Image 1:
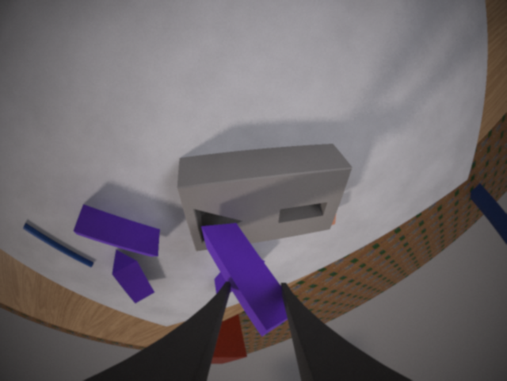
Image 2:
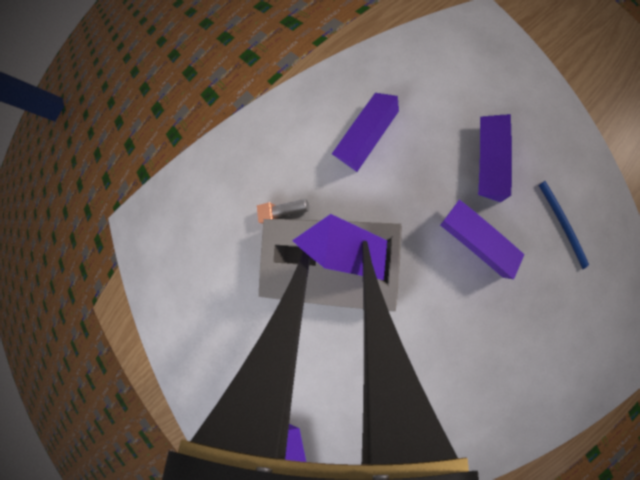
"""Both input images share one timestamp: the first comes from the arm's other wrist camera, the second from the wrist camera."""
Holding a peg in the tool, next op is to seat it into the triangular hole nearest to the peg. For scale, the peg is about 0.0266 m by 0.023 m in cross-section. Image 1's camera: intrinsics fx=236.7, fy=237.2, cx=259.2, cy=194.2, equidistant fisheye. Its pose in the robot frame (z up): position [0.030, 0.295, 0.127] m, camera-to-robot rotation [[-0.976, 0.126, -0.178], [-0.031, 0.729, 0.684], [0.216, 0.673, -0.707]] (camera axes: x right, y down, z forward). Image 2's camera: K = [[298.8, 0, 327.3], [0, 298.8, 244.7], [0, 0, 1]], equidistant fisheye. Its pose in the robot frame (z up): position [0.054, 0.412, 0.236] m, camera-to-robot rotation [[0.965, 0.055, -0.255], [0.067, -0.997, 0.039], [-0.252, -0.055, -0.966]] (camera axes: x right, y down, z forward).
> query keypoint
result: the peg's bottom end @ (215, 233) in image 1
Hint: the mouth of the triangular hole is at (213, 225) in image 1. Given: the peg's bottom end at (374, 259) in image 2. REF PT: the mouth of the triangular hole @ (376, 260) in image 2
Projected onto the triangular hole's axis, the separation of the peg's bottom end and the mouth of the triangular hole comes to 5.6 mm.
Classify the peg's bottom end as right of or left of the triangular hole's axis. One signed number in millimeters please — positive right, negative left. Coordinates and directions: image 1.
0
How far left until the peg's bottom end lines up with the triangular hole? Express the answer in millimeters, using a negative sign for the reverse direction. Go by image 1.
0
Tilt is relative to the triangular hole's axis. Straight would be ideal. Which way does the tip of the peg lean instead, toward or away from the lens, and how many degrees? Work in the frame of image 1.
Toward the lens, 6°
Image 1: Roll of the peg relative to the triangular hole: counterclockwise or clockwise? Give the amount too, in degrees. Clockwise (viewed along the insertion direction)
0°
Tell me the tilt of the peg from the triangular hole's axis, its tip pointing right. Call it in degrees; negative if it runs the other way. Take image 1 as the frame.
-21
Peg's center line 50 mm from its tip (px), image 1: (258, 300)
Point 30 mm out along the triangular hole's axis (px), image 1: (218, 266)
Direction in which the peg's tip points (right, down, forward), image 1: [-0.54, -0.66, 0.52]
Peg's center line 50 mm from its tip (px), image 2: (334, 246)
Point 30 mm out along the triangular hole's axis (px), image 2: (371, 260)
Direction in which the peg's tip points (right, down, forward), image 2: [0.57, 0.18, 0.80]
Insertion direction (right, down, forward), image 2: [0.25, 0.06, 0.97]
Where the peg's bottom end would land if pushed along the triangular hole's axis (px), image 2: (375, 259)
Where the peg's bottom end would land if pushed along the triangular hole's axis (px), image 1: (214, 226)
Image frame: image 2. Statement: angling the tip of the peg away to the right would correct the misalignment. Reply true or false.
false
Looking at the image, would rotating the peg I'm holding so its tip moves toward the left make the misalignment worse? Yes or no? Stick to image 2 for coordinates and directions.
No
